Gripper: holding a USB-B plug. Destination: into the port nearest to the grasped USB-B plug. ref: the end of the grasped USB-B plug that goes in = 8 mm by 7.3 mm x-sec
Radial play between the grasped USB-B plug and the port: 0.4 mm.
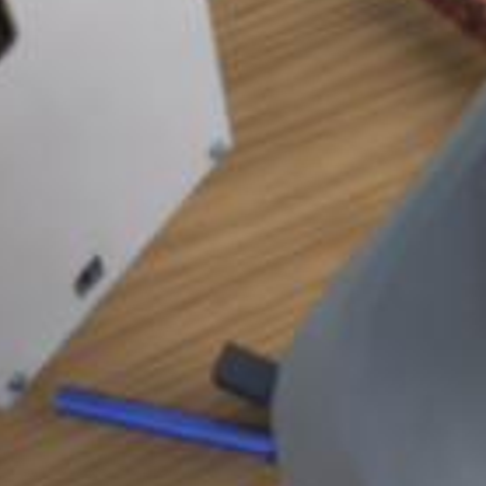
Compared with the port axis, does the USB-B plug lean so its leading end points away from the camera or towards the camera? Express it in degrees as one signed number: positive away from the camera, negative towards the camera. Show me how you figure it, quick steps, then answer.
If it were straight, the USB-B plug would be seen about 72° from end-on
It's seen about 74° from end-on
Its tail end leans 74 - 72 = 2° away from the camera, so its leading end points towards the camera
Answer: -2

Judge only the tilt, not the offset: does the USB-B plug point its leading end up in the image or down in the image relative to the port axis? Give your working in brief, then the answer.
Leading end at (220, 364)
10 mm back along its center line: (267, 384)
If it were straight, that would be at (262, 391)
The difference has a component of 8.3 px up in the image
At about 5.26 px/mm, that's 8.3 / 5.26 = 1.6 mm
Its tail end leans asin(1.6 / 10) = 9° that way, so its leading end points down in the image
Answer: Down

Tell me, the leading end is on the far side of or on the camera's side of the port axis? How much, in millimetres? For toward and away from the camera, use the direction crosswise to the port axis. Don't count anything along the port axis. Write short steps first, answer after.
Leading end at (220, 364), port at (88, 278)
Gap along the axis ≈ 31.9 mm
Pushed straight in, it lands at (88, 278)
Its miss has a component of 0.6 px away from the camera
Scale that way ≈ 2.13 px/mm
Offset = 0.6 / 2.13 = 0.3 mm
Answer: Far side, 0.3 mm

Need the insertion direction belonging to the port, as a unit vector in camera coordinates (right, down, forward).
[-0.83, -0.53, 0.18]

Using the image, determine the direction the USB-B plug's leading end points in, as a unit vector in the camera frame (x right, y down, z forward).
[-0.91, -0.40, 0.13]
